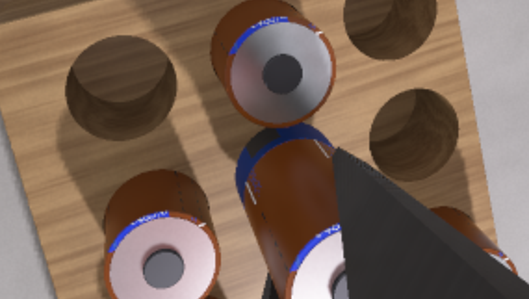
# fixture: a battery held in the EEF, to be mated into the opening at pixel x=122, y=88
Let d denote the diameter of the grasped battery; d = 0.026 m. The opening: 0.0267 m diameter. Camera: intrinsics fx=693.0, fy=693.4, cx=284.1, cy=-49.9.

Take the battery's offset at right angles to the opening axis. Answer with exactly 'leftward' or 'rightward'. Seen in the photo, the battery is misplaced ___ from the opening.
rightward
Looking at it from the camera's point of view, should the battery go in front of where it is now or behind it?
front
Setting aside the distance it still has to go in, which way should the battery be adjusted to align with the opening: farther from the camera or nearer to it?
Nearer
